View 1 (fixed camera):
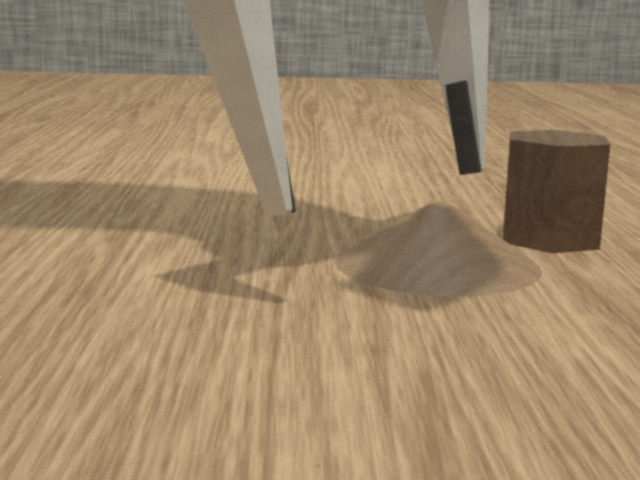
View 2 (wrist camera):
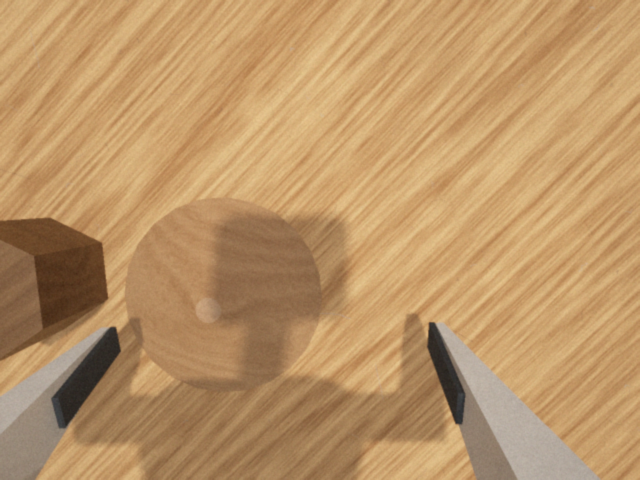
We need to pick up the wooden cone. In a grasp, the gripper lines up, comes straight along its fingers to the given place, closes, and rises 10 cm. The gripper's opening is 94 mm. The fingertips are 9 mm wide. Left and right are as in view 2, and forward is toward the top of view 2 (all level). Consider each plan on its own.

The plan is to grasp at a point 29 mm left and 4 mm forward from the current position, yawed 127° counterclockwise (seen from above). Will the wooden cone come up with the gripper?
No.

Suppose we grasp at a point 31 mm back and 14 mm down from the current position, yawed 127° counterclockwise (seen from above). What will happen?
A finger hits the wooden cone on the way in.
